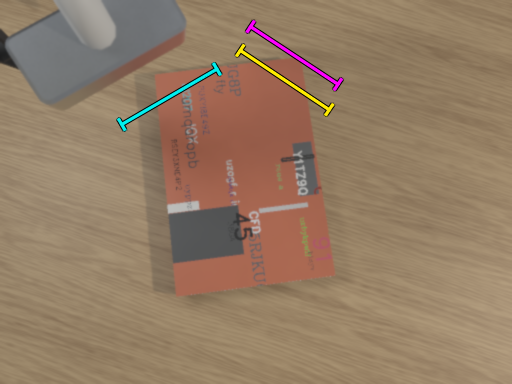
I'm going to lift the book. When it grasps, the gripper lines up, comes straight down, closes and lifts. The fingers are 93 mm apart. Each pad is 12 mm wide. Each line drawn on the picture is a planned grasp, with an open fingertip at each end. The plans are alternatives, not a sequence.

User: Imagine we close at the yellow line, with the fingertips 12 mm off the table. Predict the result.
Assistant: It slips out as the fingers close.

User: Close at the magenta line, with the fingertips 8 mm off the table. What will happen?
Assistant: A finger catches its edge, and pushes it aside.
